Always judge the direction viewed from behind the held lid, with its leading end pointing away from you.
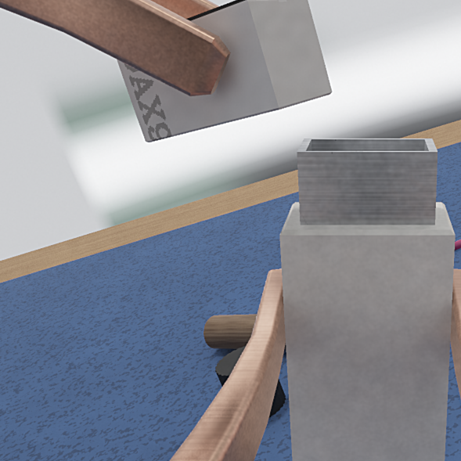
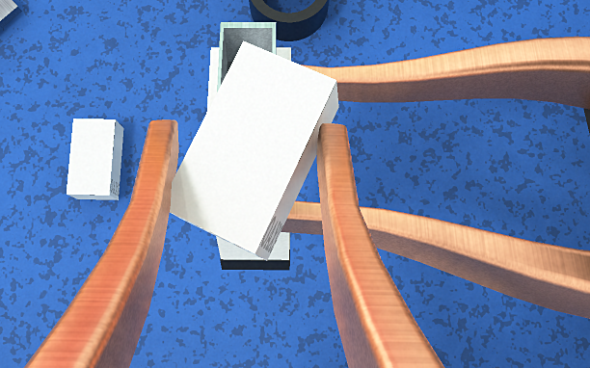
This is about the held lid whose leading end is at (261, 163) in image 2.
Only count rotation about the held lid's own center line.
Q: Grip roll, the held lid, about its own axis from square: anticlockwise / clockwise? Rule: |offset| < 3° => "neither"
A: clockwise
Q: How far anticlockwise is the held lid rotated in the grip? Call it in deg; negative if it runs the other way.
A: -25
